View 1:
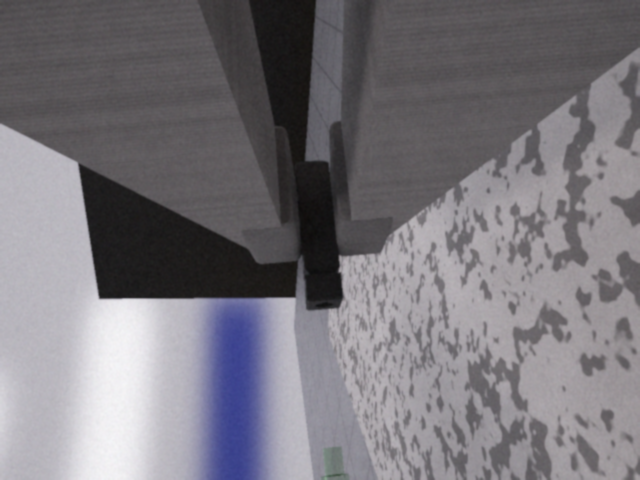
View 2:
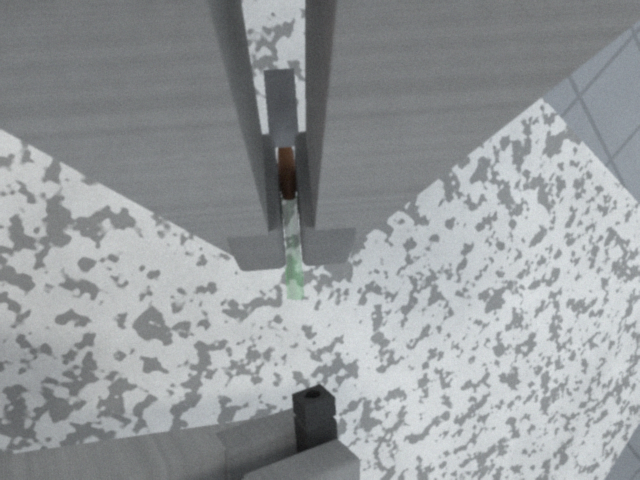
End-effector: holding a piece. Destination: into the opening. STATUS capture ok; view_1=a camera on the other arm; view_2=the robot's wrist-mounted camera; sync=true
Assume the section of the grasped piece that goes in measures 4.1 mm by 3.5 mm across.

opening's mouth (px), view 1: (324, 305)
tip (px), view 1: (332, 447)
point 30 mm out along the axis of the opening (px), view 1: (339, 458)
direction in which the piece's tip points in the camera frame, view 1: [-0.09, -0.92, 0.37]
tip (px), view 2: (297, 297)
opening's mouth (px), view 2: (313, 394)
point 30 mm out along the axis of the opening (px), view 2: (304, 285)
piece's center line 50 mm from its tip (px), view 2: (279, 79)
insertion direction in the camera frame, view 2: [0.06, 0.97, 0.25]
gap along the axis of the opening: 28 mm
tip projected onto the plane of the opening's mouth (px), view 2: (305, 400)
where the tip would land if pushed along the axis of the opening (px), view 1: (318, 302)
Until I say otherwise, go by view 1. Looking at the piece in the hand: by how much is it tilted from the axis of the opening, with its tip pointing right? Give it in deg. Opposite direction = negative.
0.0
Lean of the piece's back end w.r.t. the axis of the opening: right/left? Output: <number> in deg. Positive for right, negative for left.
0.0
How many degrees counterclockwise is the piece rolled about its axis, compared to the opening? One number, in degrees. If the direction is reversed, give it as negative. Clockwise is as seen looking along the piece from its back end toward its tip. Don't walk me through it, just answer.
-24.9
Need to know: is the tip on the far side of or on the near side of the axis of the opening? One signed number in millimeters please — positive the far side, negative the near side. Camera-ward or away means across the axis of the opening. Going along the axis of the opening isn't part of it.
-3
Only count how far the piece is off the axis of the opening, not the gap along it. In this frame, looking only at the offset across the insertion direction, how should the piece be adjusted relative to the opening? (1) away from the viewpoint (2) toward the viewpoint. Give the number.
1
